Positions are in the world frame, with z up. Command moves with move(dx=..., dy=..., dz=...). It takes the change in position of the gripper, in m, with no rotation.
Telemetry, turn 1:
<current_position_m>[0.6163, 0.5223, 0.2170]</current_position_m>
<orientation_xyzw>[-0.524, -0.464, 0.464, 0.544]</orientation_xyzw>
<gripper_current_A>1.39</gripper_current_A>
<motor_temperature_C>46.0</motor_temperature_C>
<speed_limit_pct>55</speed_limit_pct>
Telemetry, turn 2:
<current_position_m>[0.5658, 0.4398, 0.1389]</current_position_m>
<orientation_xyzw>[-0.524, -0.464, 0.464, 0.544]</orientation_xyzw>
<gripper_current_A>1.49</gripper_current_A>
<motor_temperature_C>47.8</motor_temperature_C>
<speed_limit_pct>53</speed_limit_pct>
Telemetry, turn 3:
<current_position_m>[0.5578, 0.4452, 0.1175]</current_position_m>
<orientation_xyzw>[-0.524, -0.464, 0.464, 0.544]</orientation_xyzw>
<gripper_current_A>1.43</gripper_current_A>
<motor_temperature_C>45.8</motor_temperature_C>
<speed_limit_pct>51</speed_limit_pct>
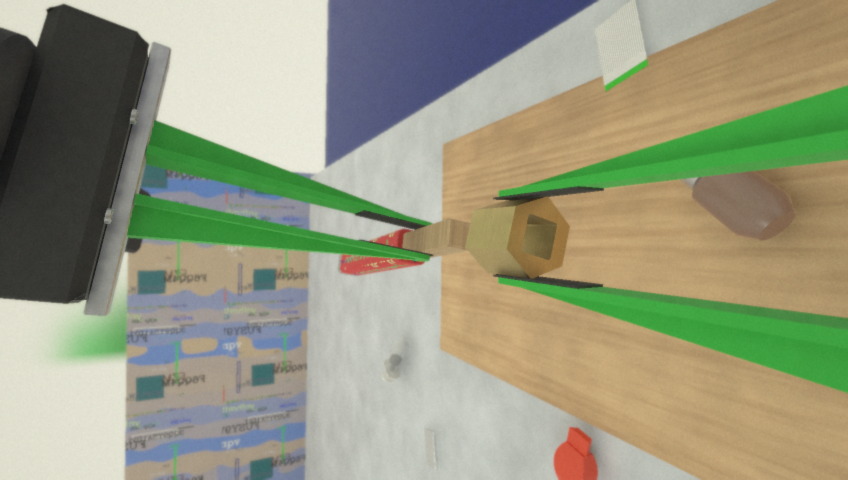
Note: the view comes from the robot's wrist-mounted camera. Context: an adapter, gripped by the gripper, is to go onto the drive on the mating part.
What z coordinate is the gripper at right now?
0.1175 m
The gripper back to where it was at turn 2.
move(dx=0.0080, dy=-0.0054, dz=0.0214)
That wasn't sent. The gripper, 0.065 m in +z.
move(dx=0.0000, dy=0.0000, dz=0.0650)
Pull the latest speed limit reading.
51%
